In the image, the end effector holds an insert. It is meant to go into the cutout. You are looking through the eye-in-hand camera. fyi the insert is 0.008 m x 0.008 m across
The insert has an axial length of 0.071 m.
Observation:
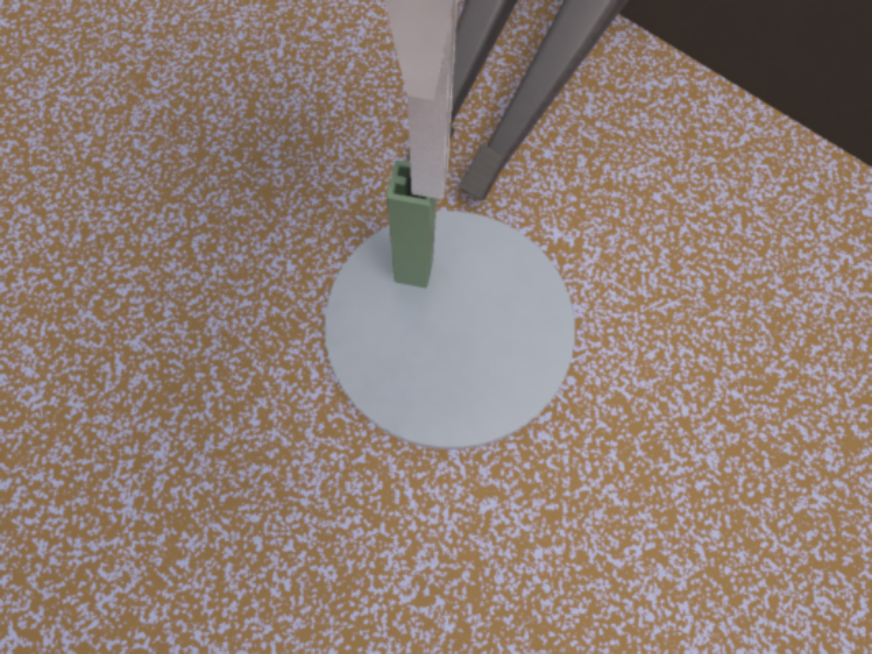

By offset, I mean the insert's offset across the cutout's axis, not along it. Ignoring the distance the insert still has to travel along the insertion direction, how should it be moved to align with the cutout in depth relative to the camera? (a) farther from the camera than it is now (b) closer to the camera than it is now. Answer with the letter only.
a
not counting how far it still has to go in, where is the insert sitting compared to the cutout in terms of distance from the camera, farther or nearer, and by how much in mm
nearer, 2 mm
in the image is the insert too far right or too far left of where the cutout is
too far right
